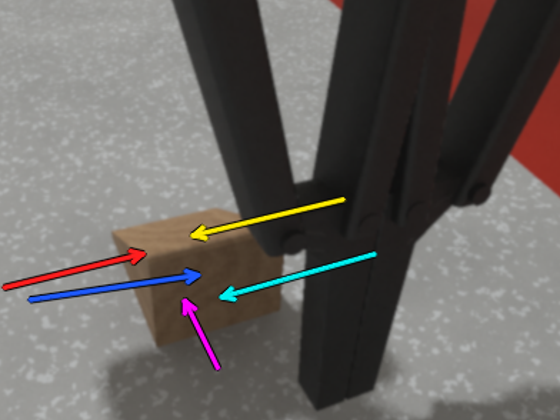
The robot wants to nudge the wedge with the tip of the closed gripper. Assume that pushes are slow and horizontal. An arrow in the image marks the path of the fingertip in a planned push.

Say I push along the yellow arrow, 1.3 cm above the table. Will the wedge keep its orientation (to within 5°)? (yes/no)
no
